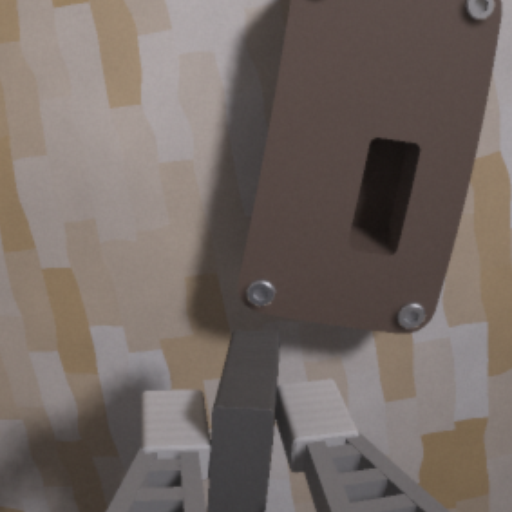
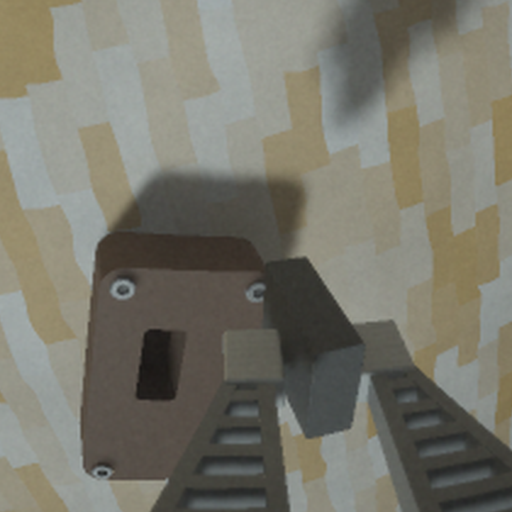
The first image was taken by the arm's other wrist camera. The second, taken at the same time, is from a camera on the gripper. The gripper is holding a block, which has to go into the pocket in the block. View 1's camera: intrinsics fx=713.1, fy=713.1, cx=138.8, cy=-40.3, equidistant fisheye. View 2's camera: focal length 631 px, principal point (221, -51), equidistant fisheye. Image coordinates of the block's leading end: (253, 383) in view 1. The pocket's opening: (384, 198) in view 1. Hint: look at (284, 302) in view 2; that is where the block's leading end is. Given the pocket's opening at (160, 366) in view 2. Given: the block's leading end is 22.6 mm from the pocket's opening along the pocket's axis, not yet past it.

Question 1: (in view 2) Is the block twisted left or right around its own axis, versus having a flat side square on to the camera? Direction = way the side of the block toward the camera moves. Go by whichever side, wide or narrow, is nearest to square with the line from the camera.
Right
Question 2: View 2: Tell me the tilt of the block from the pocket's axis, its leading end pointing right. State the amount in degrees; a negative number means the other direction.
1.2
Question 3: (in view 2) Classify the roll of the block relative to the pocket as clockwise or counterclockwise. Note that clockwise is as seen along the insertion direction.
Counterclockwise
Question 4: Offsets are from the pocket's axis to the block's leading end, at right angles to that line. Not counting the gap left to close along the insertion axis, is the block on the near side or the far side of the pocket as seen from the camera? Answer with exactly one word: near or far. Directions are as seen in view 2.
near
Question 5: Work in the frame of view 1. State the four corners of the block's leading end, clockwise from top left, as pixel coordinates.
(231, 329), (280, 331), (273, 433), (227, 431)
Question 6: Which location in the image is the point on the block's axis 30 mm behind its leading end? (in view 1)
(239, 466)
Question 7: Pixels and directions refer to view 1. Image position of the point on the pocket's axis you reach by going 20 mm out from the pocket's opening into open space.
(395, 228)
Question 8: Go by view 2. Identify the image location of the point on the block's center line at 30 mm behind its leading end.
(333, 392)
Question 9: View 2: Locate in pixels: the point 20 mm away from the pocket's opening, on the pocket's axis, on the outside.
(172, 416)
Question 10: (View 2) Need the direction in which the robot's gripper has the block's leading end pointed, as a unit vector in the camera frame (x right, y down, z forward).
[-0.22, -0.10, 0.97]
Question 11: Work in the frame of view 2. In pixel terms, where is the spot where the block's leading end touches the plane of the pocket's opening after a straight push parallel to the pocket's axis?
(255, 254)
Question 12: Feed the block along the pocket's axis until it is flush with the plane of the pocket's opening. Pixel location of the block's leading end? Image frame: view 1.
(261, 333)
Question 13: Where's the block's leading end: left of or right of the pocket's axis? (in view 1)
Left
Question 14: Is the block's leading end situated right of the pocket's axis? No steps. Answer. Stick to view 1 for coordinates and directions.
No
